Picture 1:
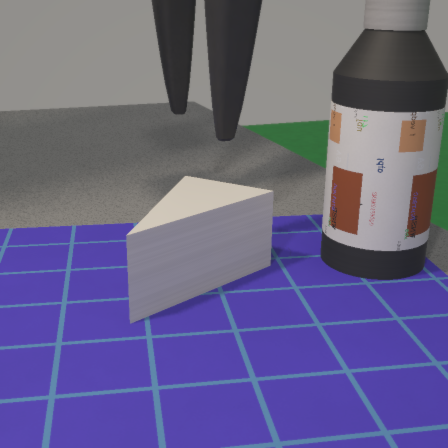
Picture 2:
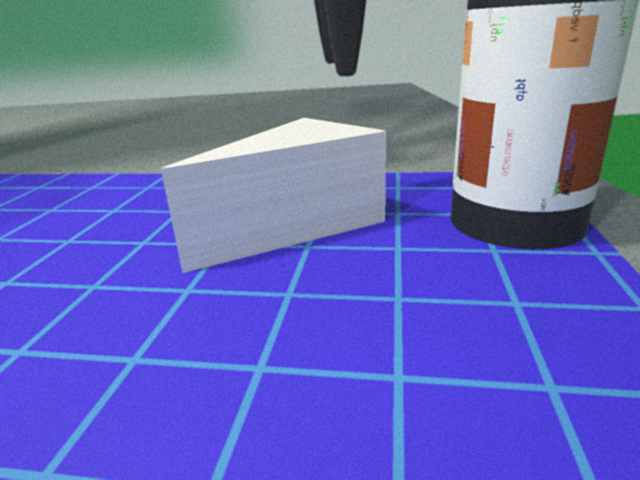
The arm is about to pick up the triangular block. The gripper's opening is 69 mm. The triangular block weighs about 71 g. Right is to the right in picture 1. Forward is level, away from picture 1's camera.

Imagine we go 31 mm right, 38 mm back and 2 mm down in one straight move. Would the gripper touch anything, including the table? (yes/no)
no
